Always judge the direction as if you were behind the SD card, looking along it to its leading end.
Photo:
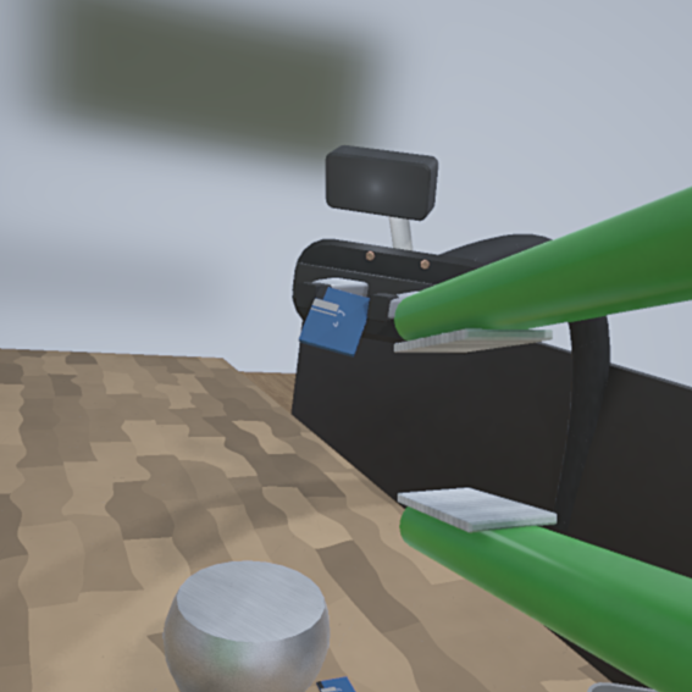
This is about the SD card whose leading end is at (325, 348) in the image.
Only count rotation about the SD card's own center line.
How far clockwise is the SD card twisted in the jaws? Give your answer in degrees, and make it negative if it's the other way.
-9
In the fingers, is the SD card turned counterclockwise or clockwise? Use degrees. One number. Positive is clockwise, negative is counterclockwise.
-9
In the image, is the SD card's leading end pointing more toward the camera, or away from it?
Toward
